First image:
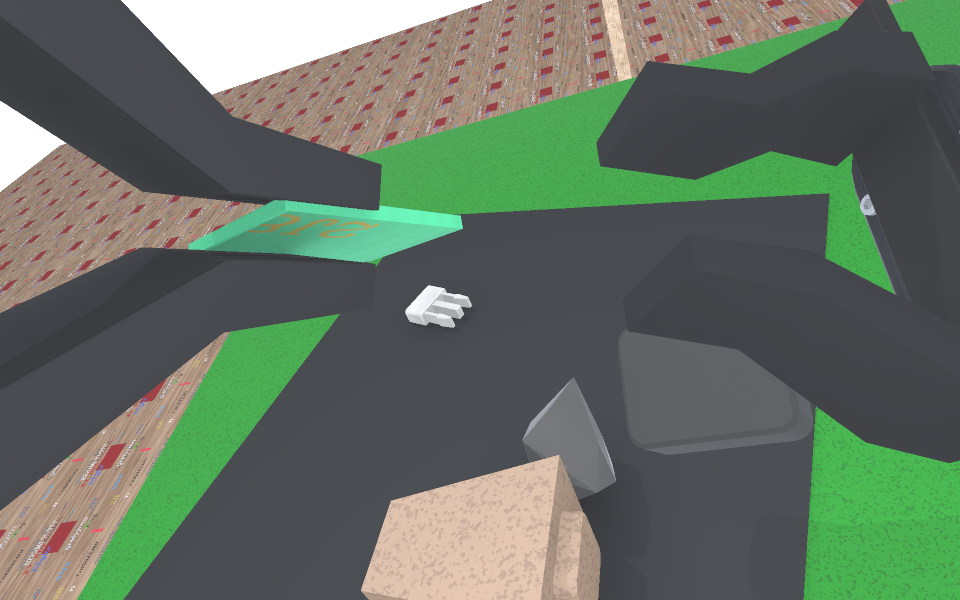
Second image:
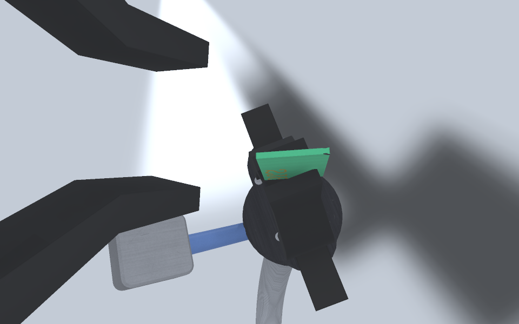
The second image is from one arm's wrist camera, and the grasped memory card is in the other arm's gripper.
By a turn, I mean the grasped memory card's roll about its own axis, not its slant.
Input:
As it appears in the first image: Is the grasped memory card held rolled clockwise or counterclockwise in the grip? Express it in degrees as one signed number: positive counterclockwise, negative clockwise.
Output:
18

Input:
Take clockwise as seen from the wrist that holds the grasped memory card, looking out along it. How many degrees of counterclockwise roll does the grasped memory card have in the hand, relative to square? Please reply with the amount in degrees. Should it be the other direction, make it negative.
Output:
18

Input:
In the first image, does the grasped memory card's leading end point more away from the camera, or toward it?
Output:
away

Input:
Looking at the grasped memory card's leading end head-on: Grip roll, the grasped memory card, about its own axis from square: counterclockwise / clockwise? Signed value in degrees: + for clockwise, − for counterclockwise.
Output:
18
